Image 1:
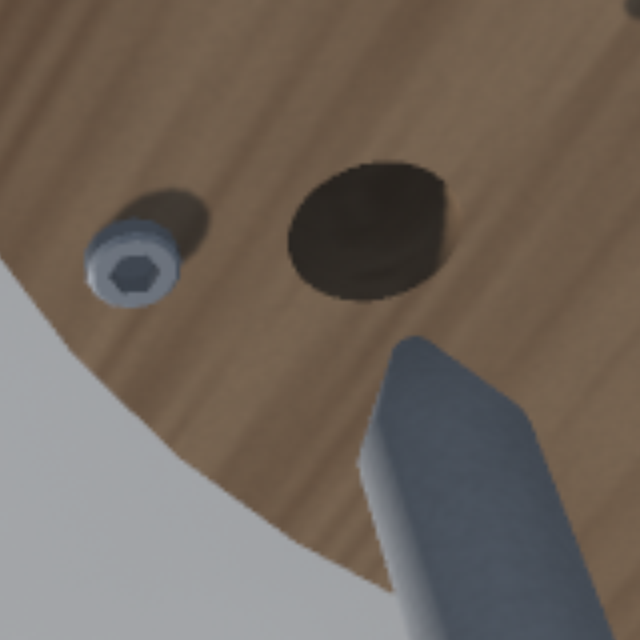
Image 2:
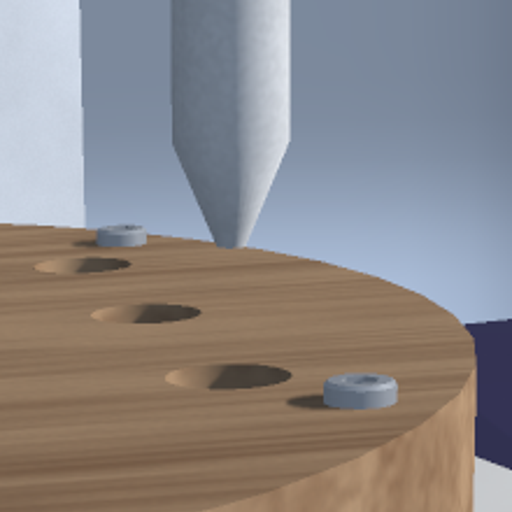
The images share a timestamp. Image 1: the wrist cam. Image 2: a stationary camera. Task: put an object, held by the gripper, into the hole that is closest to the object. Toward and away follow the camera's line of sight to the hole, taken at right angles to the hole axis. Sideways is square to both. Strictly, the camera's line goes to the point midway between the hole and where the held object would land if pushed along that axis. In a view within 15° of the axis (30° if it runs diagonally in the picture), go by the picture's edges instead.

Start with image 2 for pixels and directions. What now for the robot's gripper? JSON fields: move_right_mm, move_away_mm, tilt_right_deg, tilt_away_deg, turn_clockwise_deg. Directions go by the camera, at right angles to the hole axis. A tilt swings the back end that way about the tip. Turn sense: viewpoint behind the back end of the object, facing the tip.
{"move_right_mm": -0.4, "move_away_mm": -0.1, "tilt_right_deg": 0, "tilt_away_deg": 0, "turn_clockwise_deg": 0}
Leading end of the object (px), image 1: [412, 352]
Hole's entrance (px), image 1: [374, 232]
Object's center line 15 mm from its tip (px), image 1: [468, 517]
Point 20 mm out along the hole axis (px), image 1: [444, 431]
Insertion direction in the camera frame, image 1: [-0.05, -0.59, 0.81]
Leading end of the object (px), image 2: [231, 246]
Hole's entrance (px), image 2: [228, 376]
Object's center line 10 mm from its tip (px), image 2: [230, 135]
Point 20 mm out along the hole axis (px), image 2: [226, 159]
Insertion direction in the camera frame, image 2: [0.05, 0.96, 0.27]
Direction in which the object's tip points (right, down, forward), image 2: [0.04, 0.96, 0.28]
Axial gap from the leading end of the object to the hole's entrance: 12.1 mm
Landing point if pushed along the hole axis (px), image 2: [232, 375]
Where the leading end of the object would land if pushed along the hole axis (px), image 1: [372, 237]
